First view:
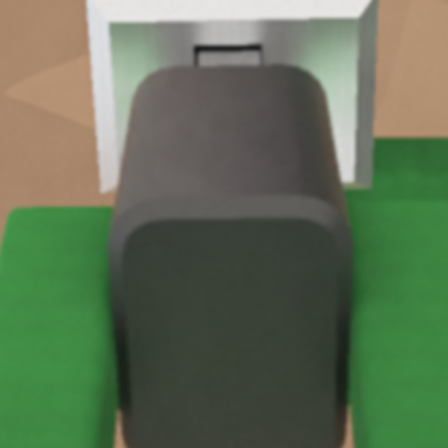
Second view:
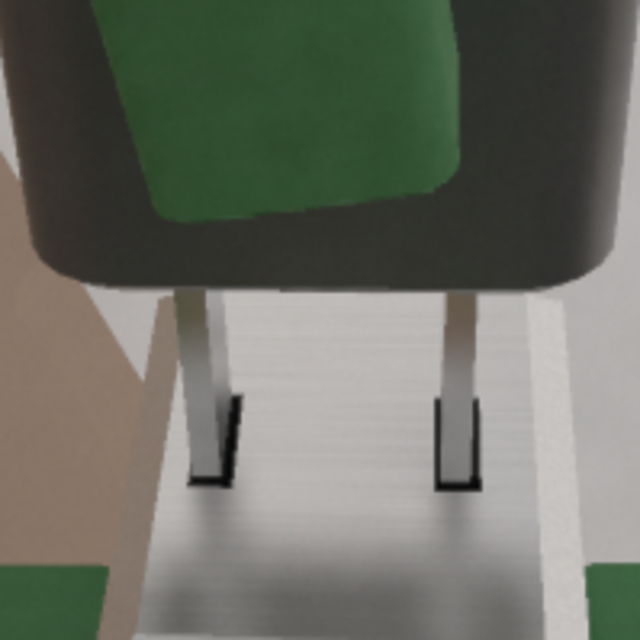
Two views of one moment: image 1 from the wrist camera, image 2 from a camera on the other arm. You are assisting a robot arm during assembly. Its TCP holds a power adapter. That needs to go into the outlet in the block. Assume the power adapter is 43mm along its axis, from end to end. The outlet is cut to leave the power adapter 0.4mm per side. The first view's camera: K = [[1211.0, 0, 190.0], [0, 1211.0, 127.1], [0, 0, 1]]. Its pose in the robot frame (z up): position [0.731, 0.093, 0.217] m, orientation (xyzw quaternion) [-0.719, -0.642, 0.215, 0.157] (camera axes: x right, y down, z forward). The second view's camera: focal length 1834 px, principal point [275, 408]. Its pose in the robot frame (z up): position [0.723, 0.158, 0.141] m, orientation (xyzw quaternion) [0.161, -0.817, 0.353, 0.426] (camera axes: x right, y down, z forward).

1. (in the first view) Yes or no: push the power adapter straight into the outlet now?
Yes. It's lined up and straight, so slide it straight in.
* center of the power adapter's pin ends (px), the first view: [230, 111]
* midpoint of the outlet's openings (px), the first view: [229, 109]
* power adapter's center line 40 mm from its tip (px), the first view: [231, 332]
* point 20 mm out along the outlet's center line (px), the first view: [229, 202]
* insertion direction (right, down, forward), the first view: [0.03, -0.44, 0.90]
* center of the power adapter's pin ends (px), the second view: [333, 441]
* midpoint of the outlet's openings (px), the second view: [336, 441]
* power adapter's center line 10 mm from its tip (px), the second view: [328, 292]
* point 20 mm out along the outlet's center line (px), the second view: [327, 119]
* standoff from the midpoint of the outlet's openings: 0.1 mm
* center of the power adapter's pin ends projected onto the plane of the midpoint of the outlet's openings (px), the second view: [333, 443]
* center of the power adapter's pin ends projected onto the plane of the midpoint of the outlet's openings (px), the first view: [230, 111]
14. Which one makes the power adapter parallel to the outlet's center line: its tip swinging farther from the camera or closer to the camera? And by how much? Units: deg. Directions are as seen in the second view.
0°
